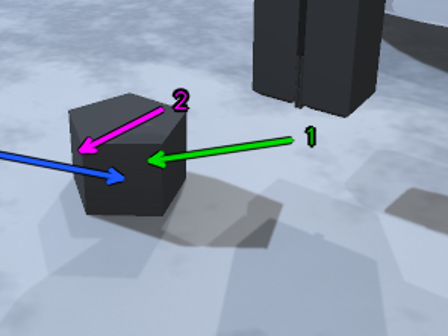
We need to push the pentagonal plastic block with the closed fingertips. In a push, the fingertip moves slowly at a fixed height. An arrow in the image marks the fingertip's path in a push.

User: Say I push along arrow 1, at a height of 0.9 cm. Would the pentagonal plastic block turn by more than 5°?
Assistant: No.
